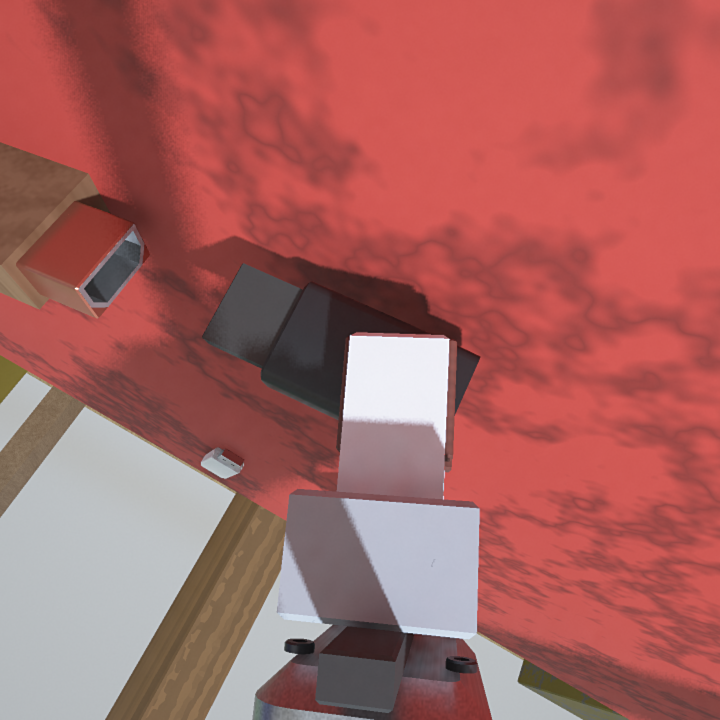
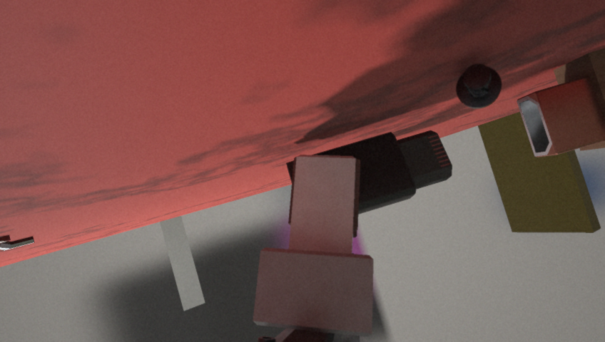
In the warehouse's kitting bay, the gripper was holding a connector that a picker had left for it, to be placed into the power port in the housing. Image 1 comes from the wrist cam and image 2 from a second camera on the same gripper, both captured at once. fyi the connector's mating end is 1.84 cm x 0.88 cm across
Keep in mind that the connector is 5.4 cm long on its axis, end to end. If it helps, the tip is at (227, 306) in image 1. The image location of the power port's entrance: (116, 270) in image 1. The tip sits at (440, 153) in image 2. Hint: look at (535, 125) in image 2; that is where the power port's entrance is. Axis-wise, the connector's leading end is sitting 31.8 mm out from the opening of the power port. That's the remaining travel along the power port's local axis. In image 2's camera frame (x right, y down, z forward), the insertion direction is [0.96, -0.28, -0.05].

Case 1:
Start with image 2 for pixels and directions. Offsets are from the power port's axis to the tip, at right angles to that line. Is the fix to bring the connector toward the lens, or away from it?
Toward the lens, 3.9 mm.

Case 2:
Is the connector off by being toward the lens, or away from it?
Away from the lens, 3.9 mm.

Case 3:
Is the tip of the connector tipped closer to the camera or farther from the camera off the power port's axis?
farther

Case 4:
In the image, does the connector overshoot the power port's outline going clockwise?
No.

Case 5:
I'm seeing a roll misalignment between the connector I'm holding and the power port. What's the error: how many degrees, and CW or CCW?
15° CCW
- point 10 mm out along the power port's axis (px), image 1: (151, 284)
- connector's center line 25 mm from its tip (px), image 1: (329, 352)
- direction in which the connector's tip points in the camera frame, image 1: [-0.90, -0.41, 0.14]
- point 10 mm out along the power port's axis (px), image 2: (506, 134)
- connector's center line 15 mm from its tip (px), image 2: (401, 164)
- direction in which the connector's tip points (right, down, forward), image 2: [0.96, -0.28, 0.06]
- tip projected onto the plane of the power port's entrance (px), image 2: (528, 127)
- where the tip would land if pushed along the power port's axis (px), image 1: (110, 260)
